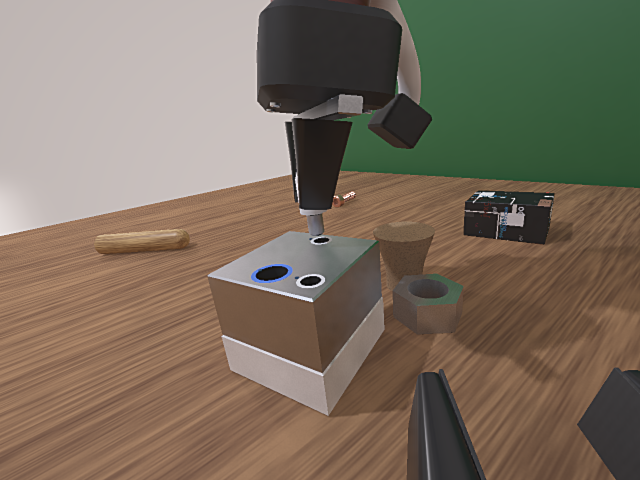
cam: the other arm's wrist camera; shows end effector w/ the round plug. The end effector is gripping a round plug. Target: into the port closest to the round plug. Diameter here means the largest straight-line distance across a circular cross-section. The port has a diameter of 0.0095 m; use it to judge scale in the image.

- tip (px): (317, 234)
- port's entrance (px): (321, 240)
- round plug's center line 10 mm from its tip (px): (314, 217)
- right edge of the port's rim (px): (329, 239)
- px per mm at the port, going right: 1.7
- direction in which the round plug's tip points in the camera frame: [0.13, 0.93, 0.34]
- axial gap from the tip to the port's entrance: 4 mm
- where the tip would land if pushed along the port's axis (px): (317, 241)
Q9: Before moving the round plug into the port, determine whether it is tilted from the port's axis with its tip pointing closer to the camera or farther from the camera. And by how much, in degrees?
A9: 0 degrees
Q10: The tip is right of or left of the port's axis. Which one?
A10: left
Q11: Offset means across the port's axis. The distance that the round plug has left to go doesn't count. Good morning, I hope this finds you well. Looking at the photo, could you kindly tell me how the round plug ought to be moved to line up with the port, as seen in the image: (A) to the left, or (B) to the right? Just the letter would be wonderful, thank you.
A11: B
